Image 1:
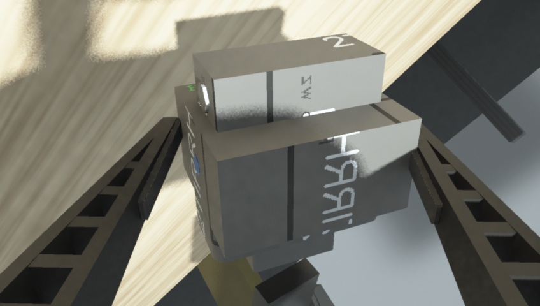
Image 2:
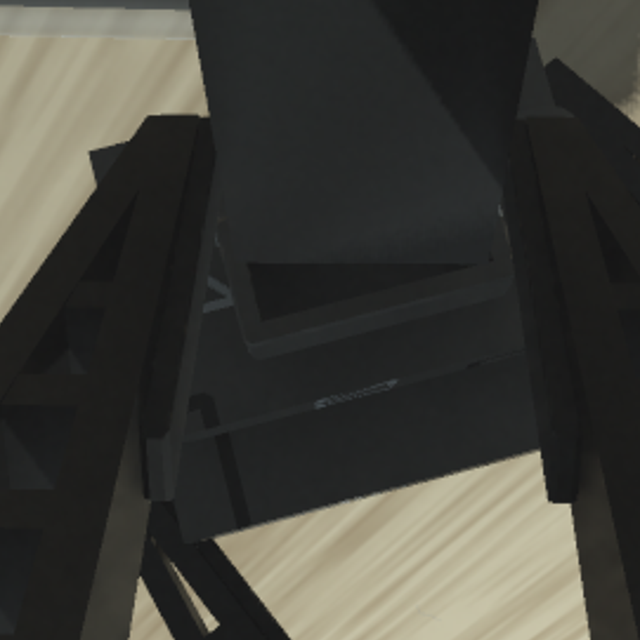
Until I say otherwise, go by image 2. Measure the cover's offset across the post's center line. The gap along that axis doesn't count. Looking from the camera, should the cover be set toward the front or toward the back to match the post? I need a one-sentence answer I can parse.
It should be set toward the front.

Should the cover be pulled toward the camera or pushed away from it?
pulled

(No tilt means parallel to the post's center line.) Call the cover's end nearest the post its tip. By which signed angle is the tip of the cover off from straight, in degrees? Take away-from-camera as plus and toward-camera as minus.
-12.8°
